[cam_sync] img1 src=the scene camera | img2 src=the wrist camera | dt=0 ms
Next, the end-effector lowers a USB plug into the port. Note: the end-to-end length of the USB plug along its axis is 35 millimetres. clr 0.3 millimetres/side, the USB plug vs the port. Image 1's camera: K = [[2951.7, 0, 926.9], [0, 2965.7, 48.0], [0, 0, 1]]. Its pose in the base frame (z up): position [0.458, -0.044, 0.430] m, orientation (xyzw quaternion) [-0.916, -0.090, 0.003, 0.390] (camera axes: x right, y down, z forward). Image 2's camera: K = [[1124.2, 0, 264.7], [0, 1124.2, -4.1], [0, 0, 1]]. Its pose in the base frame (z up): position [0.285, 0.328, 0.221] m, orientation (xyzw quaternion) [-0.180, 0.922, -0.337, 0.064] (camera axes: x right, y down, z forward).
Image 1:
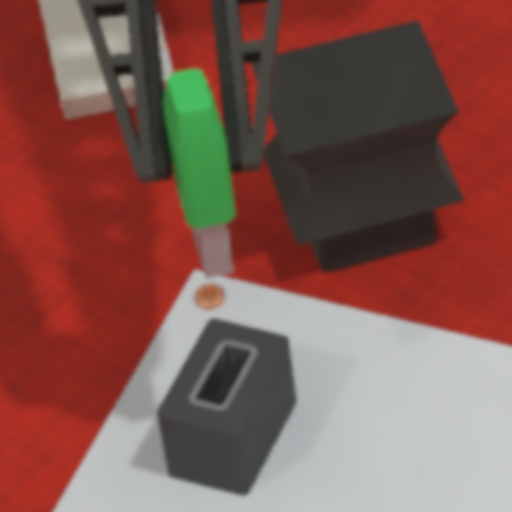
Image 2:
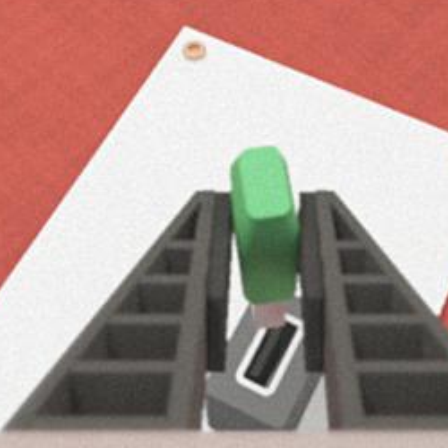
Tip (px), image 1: (212, 252)
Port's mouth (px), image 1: (223, 375)
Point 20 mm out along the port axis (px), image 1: (211, 296)
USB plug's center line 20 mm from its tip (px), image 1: (199, 162)
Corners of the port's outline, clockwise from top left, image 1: (225, 344), (252, 351), (222, 406), (194, 399)
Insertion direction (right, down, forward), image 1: [-0.07, 0.72, 0.70]
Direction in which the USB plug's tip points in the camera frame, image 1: [-0.05, 0.76, 0.65]
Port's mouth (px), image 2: (271, 351)
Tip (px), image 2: (264, 289)
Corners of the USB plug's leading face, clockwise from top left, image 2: (244, 254), (273, 250), (285, 326), (255, 330)
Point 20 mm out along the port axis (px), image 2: (271, 300)
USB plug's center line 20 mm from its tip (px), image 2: (264, 232)
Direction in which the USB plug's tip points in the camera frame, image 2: [0.00, 0.60, 0.80]
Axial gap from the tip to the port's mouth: 28 mm
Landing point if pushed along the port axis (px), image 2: (264, 364)
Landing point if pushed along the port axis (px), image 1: (230, 364)
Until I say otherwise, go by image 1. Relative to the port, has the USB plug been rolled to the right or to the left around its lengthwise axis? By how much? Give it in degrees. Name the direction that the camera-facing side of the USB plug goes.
35 degrees right
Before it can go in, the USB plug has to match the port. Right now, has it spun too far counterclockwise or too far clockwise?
counterclockwise
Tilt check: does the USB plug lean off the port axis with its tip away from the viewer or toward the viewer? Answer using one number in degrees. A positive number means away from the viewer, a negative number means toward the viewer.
-3
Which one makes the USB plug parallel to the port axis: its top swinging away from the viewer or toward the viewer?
Toward
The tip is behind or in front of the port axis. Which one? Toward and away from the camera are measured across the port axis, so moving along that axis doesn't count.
Behind
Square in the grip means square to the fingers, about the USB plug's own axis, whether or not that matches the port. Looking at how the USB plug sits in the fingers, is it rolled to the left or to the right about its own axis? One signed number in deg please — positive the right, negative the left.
9
